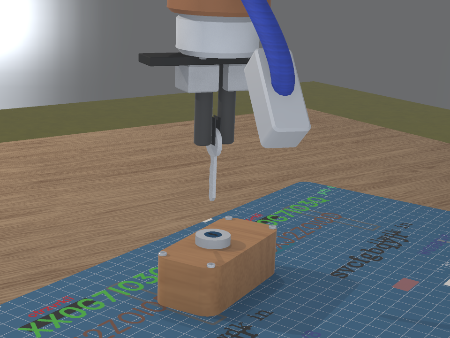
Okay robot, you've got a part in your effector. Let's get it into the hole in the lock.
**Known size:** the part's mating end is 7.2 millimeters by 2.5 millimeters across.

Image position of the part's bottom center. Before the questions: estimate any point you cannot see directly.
(211, 200)
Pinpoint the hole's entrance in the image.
(213, 234)
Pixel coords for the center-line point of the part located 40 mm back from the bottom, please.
(213, 147)
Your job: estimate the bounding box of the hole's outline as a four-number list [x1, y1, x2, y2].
[207, 232, 218, 236]
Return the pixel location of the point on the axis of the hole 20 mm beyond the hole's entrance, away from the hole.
(214, 208)
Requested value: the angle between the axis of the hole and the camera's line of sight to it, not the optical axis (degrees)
71°
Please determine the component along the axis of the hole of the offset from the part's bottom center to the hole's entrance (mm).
25 mm
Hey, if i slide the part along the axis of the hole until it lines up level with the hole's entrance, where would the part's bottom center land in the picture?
(210, 233)
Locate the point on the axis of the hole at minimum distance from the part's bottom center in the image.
(214, 201)
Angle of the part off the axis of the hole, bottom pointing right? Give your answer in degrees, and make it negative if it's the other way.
0
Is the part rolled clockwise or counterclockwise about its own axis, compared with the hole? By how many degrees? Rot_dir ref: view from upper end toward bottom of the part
Hard to tell from this view: probably between 50° clockwise and 2° clockwise. I'd look again from closer, or from another side.
